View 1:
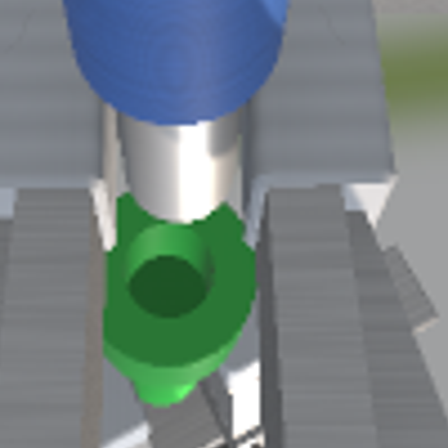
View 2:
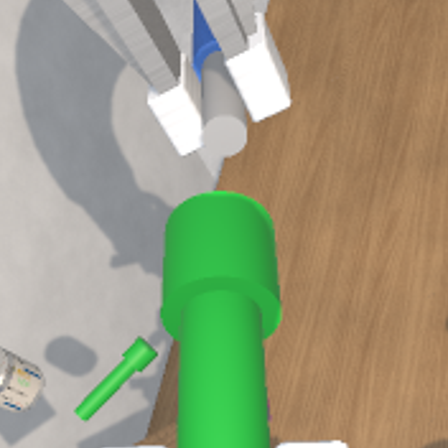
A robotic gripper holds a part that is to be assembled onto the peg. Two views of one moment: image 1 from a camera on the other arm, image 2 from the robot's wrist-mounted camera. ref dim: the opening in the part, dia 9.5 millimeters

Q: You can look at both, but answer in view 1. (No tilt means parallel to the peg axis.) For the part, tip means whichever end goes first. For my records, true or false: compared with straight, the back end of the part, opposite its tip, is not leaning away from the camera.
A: False

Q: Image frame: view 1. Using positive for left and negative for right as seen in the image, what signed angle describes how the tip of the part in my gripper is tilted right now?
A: -2°

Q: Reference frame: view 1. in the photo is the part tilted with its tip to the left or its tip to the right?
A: right

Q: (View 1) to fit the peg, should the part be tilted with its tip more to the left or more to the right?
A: left

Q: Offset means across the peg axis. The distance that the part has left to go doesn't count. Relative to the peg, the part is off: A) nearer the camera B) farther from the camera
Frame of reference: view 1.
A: A

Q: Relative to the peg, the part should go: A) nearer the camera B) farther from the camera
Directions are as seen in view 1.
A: B

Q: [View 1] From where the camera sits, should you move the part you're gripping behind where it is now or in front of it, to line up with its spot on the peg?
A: Behind

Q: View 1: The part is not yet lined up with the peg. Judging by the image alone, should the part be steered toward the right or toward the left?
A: Toward the right

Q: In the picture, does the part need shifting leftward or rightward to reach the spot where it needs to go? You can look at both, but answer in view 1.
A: It needs shifting rightward.
